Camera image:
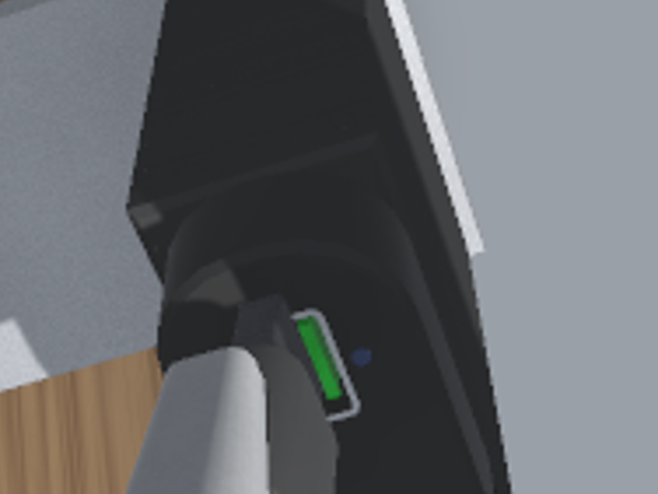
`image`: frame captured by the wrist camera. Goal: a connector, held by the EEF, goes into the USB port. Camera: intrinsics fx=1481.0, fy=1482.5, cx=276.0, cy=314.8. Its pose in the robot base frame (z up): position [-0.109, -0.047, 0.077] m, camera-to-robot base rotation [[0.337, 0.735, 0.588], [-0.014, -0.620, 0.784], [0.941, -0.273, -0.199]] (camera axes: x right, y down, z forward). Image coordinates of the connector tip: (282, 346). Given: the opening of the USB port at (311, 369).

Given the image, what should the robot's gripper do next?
Tilt the connector's back end 4° to the right and 4° further from the camera, pivoting on its tip. Shift the connector 2.9 mm to the right and 3.3 mm further from the camera. Then guide it straight in.

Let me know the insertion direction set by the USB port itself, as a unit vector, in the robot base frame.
[0.08, 1.00, 0.00]

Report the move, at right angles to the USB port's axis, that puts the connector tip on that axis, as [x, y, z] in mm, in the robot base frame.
[4.1, -0.3, 1.7]

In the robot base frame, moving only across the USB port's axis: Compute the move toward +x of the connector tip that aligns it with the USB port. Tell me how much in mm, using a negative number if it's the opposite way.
4.1

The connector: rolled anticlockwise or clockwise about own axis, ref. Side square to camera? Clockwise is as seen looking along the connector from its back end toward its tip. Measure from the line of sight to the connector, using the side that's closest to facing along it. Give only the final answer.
anticlockwise

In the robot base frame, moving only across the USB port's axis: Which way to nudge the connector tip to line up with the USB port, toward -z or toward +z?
+z

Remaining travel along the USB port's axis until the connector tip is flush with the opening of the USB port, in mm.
0.7 mm

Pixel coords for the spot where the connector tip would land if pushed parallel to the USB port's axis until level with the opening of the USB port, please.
(282, 342)
